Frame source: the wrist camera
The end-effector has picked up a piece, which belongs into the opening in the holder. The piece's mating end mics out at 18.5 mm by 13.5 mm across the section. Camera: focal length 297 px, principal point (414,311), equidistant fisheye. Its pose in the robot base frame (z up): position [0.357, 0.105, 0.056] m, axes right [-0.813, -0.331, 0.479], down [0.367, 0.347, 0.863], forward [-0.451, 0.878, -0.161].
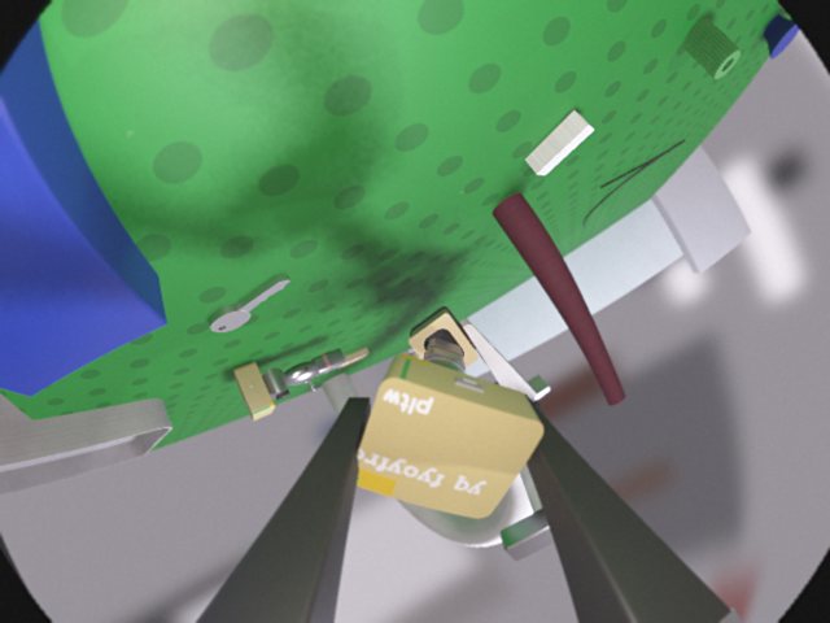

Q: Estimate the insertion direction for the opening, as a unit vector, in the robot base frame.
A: [-0.54, 0.82, -0.21]
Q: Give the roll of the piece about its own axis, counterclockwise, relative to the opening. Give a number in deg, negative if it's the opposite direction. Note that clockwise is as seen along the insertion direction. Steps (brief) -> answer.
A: Across its tip, its midline runs from (427,347) to (458,358)
Matched to the opening, that would run from (433,339) to (452,365)
So it's rolled about 34° counterclockwise
Final answer: 34
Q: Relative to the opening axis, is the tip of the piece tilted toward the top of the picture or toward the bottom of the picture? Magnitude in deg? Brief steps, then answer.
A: Tip at (443,352)
50 mm back along its center line: (443,394)
If it were straight, that would be at (446,384)
The difference has a component of 9.8 px toward the bottom of the picture
At about 2.53 px/mm, that's 9.8 / 2.53 = 3.9 mm
Its back end leans asin(3.9 / 50) = 4° that way, so its tip points toward the top of the picture
Final answer: 4° up
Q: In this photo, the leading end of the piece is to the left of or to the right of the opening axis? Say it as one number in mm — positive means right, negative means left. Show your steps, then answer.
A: Tip at (443,352), opening at (444,349)
Gap along the axis ≈ 7.5 mm
Pushed straight in, it lands at (442,349)
Its miss has a component of 1.4 px left
Scale that way ≈ 1.81 px/mm
Offset = 1.4 / 1.81 = 0.8 mm
Final answer: -0.8
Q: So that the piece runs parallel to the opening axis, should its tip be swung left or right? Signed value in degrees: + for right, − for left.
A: -1
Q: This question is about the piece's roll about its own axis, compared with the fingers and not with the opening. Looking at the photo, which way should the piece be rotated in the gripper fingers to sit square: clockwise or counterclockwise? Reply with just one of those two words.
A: counterclockwise
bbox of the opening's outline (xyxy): [421, 326, 465, 371]
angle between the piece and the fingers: 8°
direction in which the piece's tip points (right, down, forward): [0.09, -0.17, 0.98]
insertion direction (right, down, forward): [0.06, -0.10, 0.99]
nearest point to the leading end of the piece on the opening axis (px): (444,352)
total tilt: 5°
